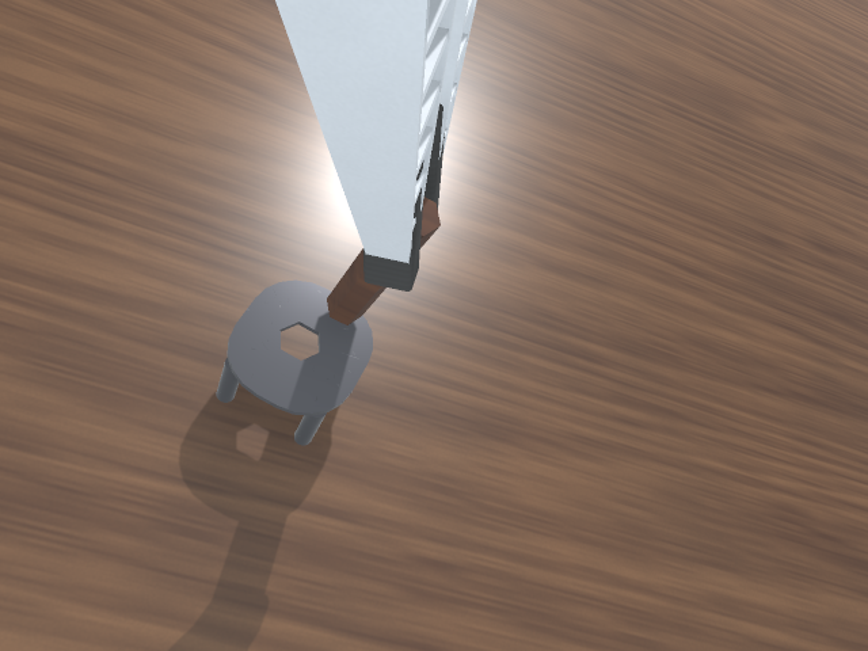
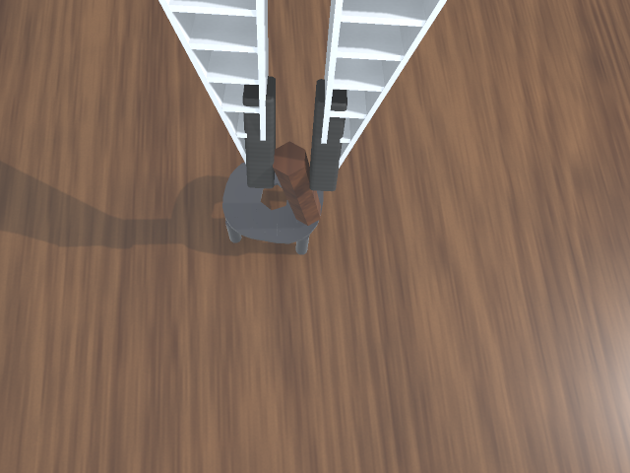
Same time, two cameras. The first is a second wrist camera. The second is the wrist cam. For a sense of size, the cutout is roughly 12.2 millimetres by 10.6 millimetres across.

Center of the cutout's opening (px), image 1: (300, 340)
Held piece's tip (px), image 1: (344, 307)
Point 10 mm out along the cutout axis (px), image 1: (308, 321)
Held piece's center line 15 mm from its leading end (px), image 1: (361, 285)
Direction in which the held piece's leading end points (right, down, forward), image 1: [-0.40, 0.35, 0.85]
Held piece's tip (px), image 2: (308, 212)
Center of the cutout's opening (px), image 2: (274, 196)
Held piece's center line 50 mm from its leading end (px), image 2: (290, 163)
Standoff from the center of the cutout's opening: 3.1 mm
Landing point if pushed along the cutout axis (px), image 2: (308, 215)
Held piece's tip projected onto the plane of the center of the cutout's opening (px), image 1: (341, 313)

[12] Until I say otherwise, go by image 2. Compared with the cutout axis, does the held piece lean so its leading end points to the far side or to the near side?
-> Far side

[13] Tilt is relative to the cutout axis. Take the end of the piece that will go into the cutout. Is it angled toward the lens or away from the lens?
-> Away from the lens

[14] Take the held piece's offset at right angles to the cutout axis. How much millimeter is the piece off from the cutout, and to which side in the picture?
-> 13.8 mm to the right

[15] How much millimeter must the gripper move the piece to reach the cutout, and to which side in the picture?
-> 13.8 mm to the left

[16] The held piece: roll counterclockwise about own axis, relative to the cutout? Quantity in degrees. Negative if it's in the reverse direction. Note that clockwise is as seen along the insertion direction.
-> 8

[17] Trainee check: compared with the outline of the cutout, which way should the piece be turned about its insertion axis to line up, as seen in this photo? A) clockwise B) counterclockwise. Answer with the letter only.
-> A

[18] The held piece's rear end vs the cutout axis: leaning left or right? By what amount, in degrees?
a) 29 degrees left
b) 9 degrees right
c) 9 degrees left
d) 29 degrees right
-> c

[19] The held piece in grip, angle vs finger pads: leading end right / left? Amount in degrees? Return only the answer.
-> Right, 9 degrees

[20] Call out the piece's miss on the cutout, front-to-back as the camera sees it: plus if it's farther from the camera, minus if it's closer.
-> -7.5 mm
